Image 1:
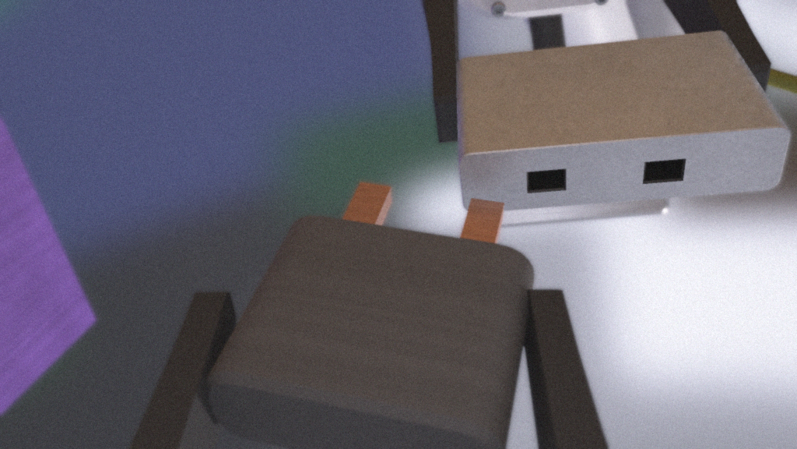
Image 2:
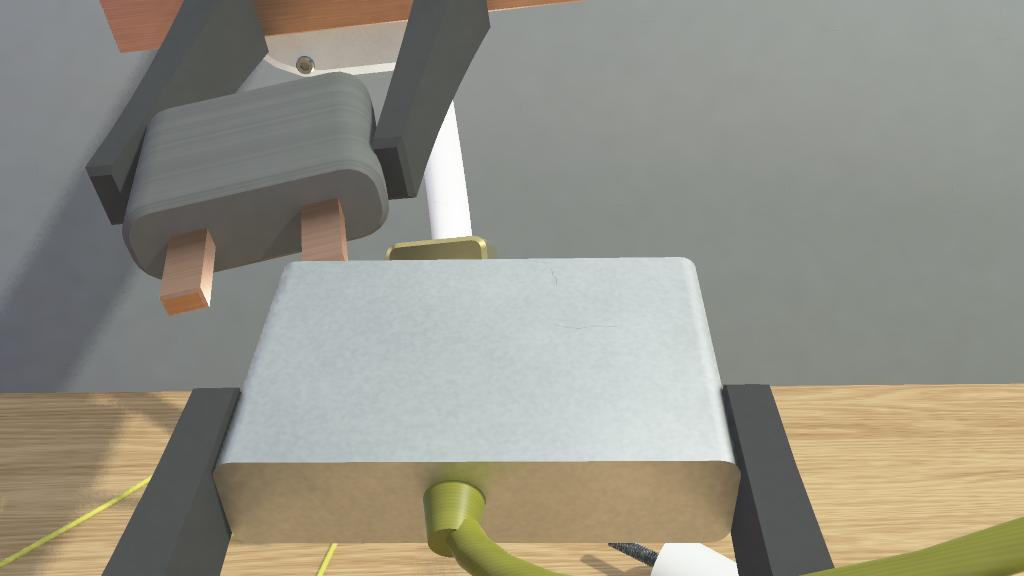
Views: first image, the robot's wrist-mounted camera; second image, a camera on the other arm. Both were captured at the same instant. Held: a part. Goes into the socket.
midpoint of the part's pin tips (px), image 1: [431, 198]
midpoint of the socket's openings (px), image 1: [604, 176]
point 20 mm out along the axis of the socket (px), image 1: [624, 246]
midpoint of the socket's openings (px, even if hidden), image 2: [471, 295]
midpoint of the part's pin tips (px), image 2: [255, 286]
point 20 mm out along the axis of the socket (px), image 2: [478, 219]
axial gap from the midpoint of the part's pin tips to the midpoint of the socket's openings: 3.0 mm
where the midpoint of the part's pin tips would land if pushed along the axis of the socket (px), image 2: [250, 299]
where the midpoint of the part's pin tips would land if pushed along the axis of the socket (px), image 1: [431, 189]

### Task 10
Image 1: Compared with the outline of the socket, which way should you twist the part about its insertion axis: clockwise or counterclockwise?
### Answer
Twist it counterclockwise.

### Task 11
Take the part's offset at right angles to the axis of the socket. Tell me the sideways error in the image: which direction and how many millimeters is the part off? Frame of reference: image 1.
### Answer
Left, 33.3 mm

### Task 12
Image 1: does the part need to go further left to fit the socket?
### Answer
no

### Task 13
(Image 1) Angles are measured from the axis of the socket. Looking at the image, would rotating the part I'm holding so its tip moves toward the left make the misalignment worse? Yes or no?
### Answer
No

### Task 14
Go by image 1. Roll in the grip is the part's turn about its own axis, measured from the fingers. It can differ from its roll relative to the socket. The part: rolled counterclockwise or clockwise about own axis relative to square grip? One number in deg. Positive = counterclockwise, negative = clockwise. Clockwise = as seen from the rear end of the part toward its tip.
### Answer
-1
